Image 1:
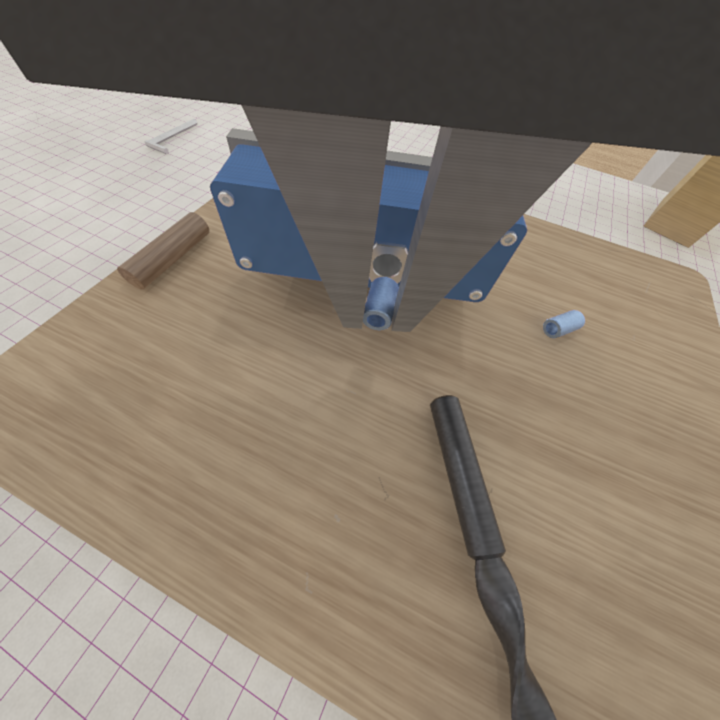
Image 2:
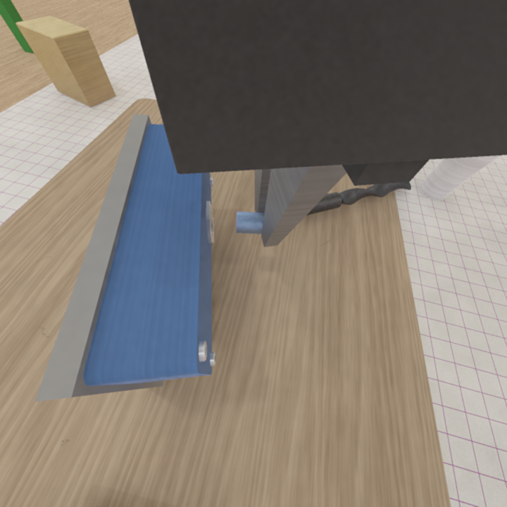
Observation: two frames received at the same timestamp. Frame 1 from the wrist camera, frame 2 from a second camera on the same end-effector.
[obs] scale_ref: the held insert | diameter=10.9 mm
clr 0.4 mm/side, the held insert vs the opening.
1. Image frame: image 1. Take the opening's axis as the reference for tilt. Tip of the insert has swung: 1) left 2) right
2

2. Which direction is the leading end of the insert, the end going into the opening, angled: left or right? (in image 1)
right

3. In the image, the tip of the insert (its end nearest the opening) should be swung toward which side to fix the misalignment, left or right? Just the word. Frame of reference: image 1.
left
